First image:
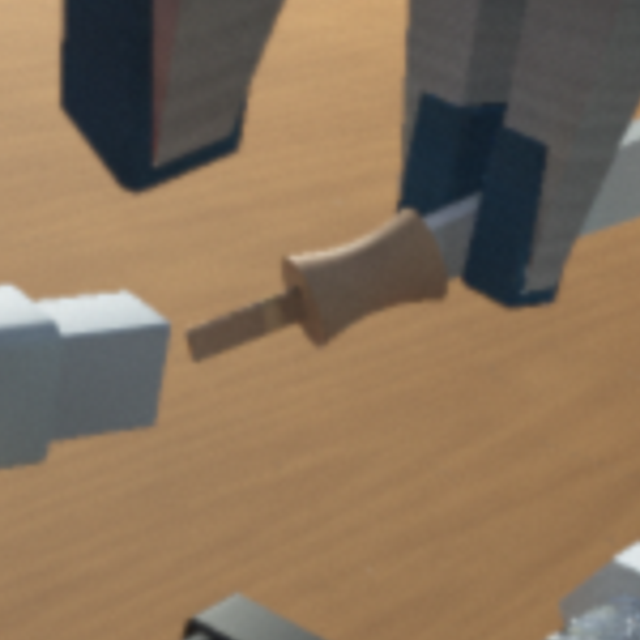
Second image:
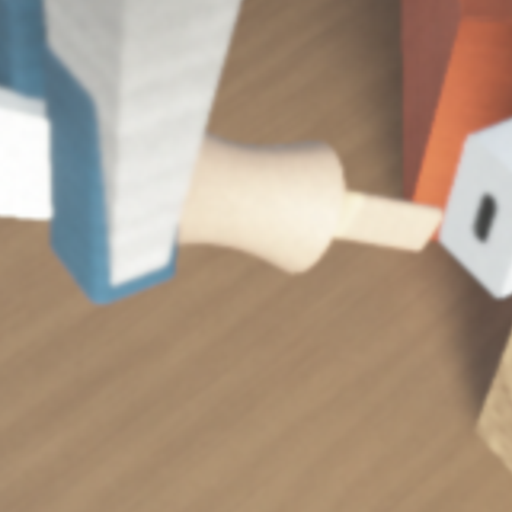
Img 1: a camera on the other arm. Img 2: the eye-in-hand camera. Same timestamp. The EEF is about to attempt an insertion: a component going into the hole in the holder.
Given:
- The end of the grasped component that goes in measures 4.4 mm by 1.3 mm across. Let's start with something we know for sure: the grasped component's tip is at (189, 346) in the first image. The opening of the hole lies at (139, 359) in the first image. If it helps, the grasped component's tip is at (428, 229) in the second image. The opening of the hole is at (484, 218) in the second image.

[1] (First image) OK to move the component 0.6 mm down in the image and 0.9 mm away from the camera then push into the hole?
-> Not yet. Swing the component's rear end 14° down in the image and 23° away from the camera, pivoting on its tip. Then make that move, and push it straight in.
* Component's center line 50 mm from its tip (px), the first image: (601, 184)
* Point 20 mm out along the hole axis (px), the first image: (287, 340)
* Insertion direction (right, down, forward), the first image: [-0.88, 0.12, -0.46]
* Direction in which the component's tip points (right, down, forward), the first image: [-0.93, 0.36, -0.07]
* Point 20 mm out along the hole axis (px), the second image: (297, 295)
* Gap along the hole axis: 6.1 mm
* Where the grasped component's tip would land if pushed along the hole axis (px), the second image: (484, 206)
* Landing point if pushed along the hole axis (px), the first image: (143, 352)
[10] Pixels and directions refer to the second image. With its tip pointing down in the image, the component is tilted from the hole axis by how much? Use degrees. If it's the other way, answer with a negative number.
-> 25
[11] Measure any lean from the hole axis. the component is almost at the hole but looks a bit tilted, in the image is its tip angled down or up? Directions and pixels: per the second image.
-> its tip is angled down.
